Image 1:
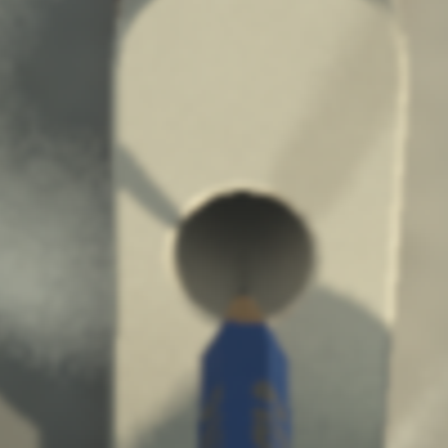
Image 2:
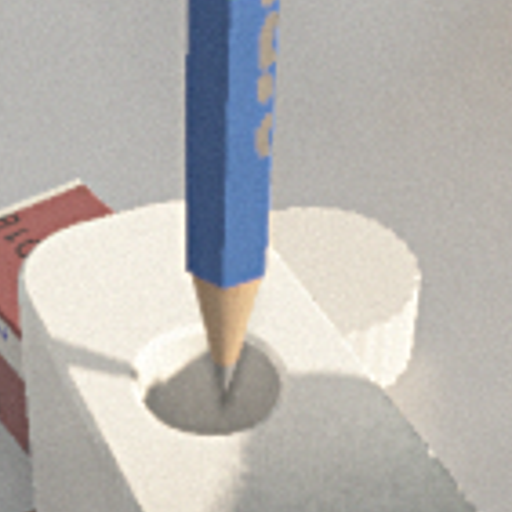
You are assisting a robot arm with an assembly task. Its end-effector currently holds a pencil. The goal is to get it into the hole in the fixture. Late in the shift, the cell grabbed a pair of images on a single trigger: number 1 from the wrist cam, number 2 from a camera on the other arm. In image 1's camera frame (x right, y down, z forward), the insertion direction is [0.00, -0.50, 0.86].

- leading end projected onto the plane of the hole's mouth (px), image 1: [243, 286]
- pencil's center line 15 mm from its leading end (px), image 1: [243, 356]
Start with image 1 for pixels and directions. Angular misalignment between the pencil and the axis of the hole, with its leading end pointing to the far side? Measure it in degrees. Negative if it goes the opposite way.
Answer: 0
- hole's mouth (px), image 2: [209, 377]
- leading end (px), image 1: [243, 291]
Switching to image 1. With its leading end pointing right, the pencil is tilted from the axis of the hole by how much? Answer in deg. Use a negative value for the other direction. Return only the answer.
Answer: 0
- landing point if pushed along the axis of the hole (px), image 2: [223, 396]
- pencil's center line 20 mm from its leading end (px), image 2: [228, 213]
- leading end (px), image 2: [223, 386]
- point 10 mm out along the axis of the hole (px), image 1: [243, 300]
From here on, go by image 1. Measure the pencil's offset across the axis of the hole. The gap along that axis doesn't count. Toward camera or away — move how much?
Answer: 2.8 mm toward the camera.
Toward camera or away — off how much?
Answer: 2.8 mm away from the camera.
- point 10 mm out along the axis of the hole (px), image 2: [210, 295]
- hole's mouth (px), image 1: [242, 259]
